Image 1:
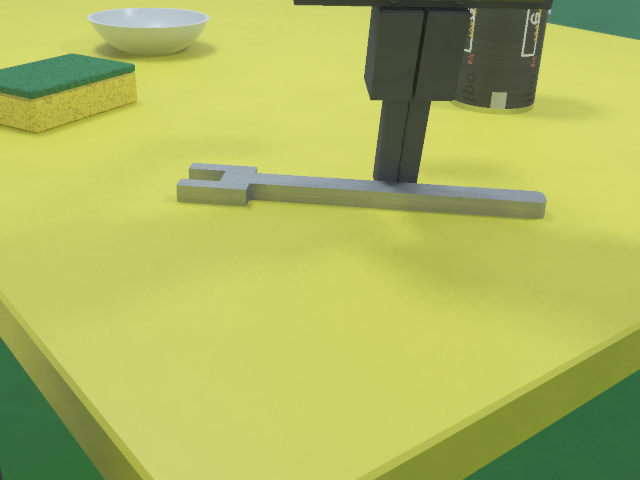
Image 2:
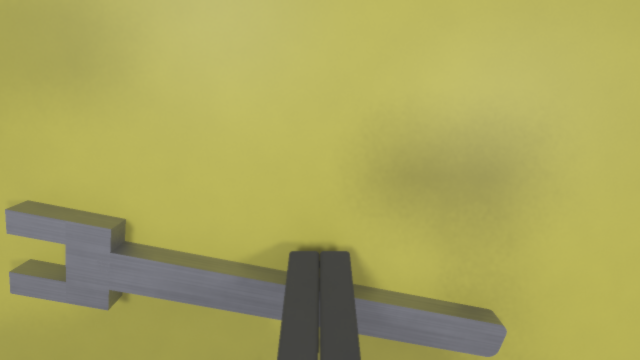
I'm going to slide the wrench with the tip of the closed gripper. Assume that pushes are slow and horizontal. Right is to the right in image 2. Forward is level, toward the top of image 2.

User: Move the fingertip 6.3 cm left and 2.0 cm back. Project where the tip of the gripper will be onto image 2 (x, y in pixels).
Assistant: (177, 302)

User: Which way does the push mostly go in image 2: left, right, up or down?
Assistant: left

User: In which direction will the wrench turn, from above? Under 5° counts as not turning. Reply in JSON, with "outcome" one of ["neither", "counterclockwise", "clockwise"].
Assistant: {"outcome": "neither"}

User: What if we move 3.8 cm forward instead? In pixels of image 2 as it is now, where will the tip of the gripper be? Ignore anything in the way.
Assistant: (319, 177)

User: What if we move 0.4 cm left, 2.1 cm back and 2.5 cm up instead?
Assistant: (309, 349)

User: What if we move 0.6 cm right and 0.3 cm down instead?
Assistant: (333, 260)

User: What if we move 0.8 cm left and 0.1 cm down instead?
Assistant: (301, 261)
